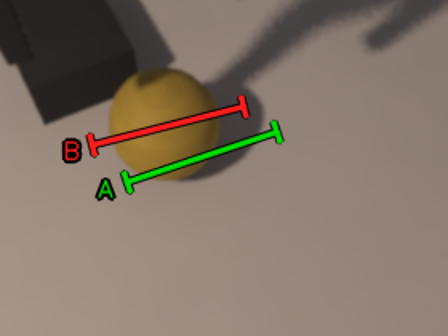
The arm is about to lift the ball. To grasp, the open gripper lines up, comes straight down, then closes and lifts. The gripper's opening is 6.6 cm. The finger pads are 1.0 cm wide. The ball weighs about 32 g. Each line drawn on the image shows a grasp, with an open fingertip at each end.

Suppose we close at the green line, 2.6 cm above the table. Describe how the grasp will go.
A finger catches its edge, and pushes it aside.
